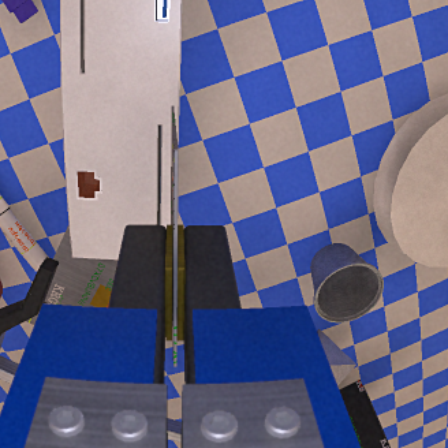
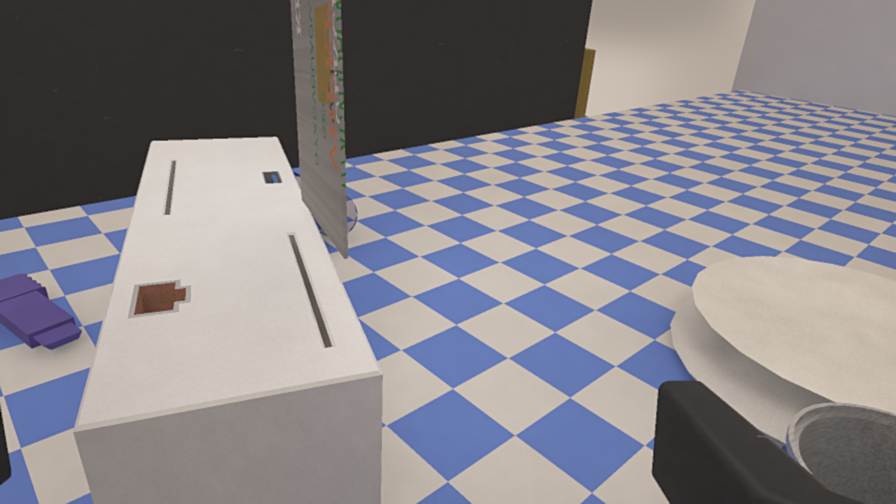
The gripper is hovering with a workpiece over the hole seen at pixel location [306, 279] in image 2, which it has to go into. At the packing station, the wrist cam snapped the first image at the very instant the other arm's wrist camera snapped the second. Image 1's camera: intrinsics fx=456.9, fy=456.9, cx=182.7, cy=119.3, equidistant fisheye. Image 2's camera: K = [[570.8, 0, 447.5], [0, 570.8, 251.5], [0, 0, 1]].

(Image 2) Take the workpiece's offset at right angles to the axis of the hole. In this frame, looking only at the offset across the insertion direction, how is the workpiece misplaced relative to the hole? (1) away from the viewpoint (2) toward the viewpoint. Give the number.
1
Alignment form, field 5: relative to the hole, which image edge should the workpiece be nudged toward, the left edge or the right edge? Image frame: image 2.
Left edge
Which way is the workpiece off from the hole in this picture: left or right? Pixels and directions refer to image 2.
right
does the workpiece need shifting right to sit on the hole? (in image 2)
no
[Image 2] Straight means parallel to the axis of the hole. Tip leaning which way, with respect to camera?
Toward the camera.
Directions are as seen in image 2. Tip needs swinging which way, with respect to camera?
Away from the camera.
